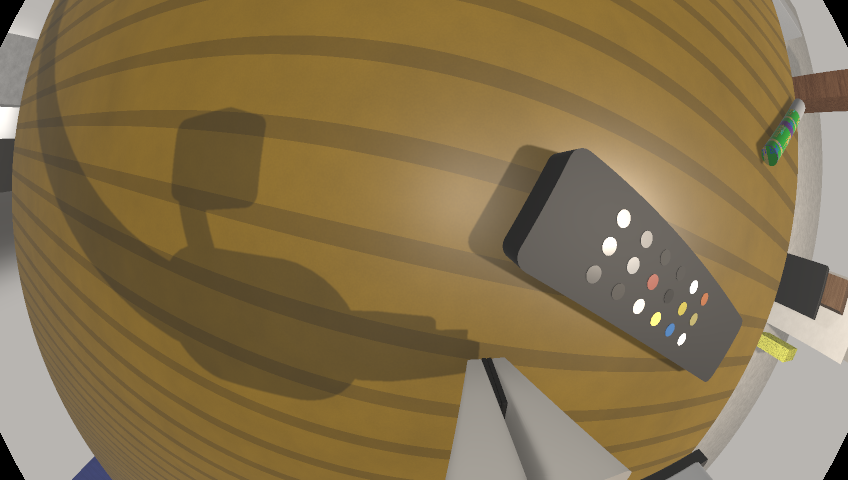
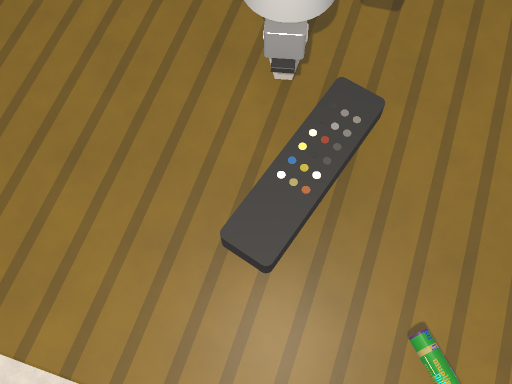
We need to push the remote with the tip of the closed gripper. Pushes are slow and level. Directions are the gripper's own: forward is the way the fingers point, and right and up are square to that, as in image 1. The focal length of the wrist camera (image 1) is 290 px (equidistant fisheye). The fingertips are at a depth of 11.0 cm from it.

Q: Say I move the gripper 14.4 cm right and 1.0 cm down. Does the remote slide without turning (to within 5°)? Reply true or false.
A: false

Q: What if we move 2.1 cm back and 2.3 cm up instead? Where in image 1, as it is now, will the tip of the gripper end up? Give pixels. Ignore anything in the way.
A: [502, 355]
